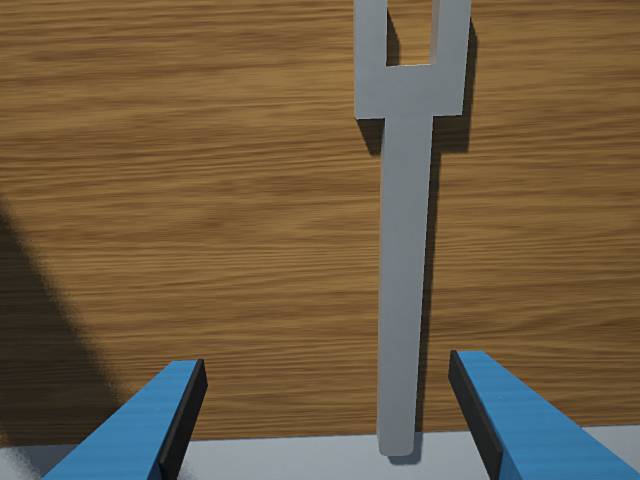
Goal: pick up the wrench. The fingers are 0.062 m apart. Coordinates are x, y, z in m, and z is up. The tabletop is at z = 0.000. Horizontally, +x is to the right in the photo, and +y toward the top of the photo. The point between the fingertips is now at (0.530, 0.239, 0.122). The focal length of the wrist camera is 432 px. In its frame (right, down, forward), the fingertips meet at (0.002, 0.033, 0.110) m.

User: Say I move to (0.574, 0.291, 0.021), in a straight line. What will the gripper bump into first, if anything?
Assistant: Nothing

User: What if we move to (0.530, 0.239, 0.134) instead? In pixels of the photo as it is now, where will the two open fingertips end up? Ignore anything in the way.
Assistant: (194, 405) and (463, 396)

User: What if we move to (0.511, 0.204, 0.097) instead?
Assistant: (178, 406) and (360, 400)
